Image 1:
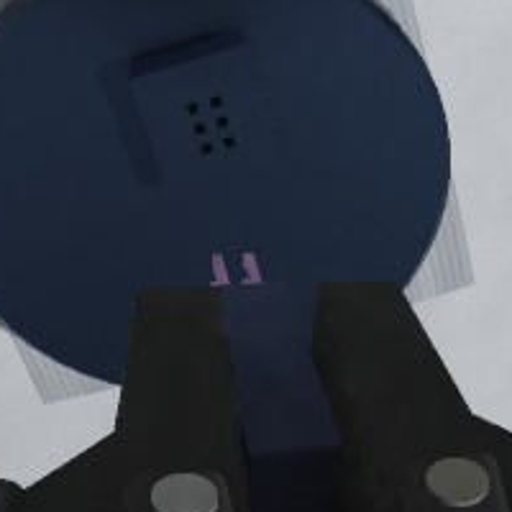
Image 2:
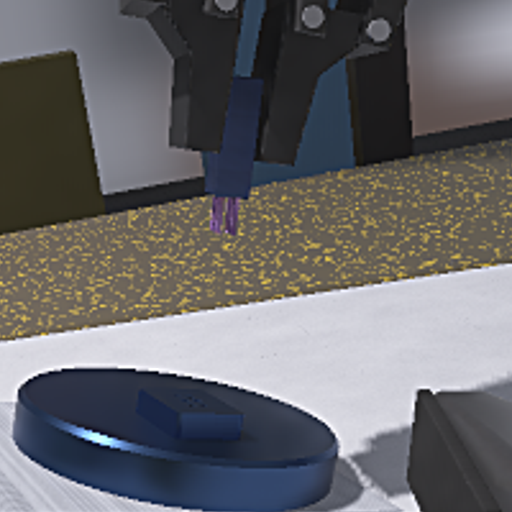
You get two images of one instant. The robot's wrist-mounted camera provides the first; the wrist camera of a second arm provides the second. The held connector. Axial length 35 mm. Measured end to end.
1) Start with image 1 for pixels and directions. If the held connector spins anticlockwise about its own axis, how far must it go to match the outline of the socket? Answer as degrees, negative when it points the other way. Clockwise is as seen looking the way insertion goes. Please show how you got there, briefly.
Across its tip, its midline runs from (210, 285) to (250, 283)
Matched to the socket, that would run from (211, 290) to (250, 278)
So it's rolled about 18° clockwise
So: 18
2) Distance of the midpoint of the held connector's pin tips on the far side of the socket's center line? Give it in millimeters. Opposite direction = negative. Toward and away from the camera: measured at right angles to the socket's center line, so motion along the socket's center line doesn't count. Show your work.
Image 1: tip at (230, 284), socket at (210, 126)
Image 2: tip at (222, 232), socket at (190, 400)
Let g be the gap along the axis, d the offset away from image 1's camera, and s the offset to the right in image 1
s ≈ -0.7 mm
In image 1 it looks 18.1 mm out along the axis: 0.44 g + 0.9 d = 18.1
In image 2 it looks 39.9 mm out along the axis: 0.97 g + 0.21 d - 0.09 s = 39.9
Solving: g = 41.1 mm, d = 0.0 mm
So: 0.0
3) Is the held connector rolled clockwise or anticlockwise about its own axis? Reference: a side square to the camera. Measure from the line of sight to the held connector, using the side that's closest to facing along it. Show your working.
Across its tip, its midline runs from (210, 285) to (250, 283)
Square to the camera, that would run from (211, 289) to (250, 278)
So it's rolled about 15° clockwise
So: clockwise
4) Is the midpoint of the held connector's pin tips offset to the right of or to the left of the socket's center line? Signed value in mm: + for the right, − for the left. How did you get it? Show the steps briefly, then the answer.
Tip at (230, 284), socket at (210, 126)
Gap along the axis ≈ 40.9 mm
Pushed straight in, it lands at (206, 127)
Its miss has a component of 4.5 px to the left
Scale that way ≈ 6.8 px/mm
Offset = 4.5 / 6.8 = 0.7 mm
So: -0.7
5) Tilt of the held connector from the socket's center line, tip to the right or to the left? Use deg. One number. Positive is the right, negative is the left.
-4
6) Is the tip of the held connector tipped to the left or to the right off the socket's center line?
left
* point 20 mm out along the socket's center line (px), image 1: (221, 192)
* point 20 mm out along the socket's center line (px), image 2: (204, 319)
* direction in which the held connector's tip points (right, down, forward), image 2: [-0.10, 0.97, 0.23]
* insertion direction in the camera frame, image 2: [-0.16, 0.97, 0.19]
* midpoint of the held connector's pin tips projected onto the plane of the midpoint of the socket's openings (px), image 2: (193, 400)
